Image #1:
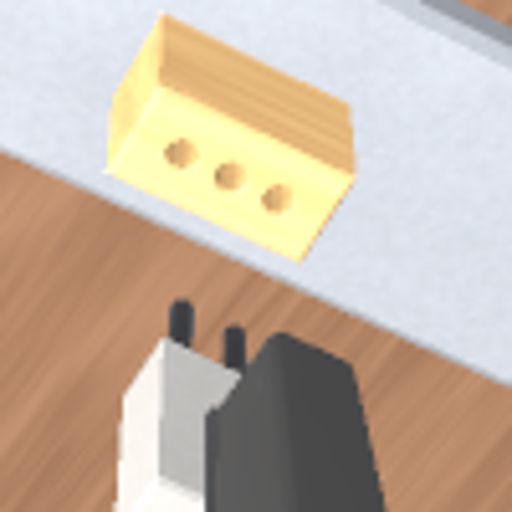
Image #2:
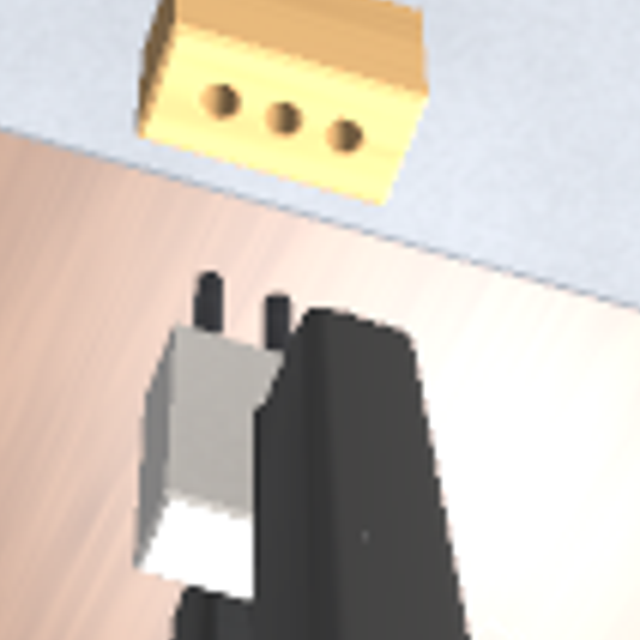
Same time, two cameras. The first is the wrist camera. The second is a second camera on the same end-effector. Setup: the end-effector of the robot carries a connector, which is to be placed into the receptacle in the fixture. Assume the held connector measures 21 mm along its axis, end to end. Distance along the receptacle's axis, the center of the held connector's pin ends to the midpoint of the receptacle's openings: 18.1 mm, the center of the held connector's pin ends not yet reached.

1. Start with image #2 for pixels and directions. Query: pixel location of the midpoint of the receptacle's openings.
x=280, y=119

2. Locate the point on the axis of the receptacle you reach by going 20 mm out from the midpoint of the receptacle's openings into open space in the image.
x=279, y=324

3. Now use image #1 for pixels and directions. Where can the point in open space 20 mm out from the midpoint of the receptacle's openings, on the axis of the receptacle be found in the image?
x=232, y=353

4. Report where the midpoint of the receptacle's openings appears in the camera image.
x=231, y=178

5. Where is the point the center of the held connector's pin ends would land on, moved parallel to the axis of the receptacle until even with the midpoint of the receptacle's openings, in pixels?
x=233, y=179

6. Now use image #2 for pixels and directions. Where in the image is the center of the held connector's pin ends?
x=277, y=303

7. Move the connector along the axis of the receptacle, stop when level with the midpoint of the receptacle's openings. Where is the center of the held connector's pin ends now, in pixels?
x=278, y=119

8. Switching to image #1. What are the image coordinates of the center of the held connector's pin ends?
x=234, y=335

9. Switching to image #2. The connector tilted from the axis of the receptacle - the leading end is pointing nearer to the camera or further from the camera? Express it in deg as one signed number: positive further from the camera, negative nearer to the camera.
-1

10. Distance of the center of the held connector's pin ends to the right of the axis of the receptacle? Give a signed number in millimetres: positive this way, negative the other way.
-0.1
